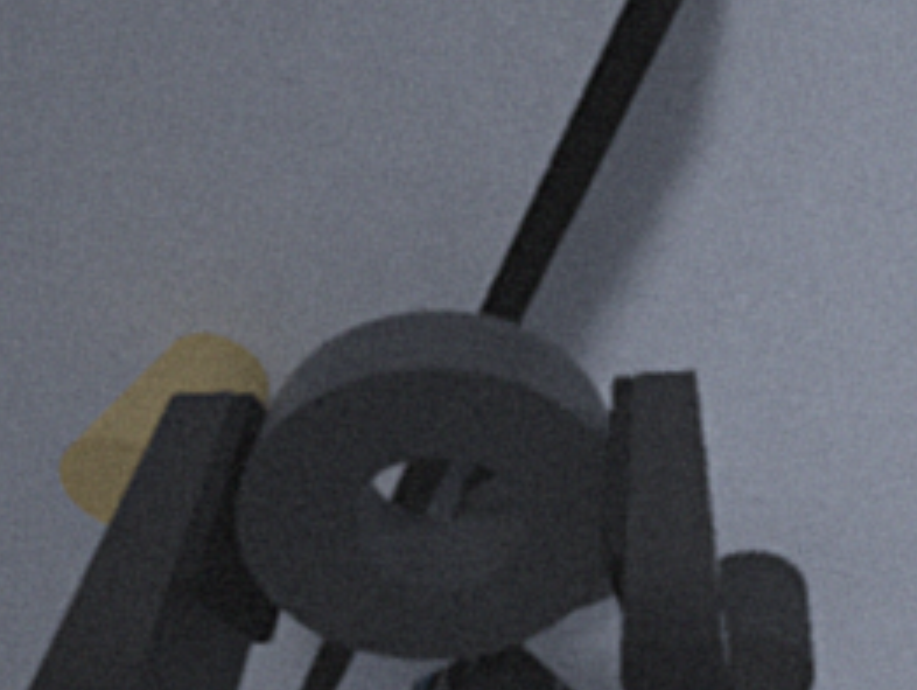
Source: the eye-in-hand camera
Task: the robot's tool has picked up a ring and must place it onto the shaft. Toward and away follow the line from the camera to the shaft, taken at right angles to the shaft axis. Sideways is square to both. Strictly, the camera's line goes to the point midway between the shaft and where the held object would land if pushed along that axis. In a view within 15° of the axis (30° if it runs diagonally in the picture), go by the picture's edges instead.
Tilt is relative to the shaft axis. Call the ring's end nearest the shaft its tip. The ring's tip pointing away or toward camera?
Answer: away
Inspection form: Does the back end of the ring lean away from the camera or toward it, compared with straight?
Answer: The back end leans 6.9° toward the camera.
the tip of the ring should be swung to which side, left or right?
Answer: right
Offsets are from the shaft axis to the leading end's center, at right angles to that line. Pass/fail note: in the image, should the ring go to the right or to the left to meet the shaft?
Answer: To the left
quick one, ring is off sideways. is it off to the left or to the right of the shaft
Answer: to the right
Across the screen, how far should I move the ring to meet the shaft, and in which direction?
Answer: 21.1 mm to the left
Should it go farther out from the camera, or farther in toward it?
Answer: Farther out from the camera, 22.1 mm.
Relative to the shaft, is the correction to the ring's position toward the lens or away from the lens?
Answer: Away from the lens
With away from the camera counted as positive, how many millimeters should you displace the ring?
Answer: 22.1 mm
